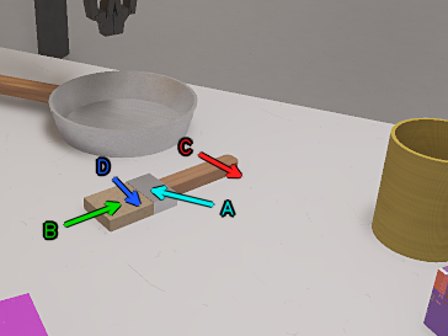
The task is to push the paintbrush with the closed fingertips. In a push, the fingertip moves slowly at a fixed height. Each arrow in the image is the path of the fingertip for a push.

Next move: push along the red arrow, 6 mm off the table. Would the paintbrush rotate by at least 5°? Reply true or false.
true
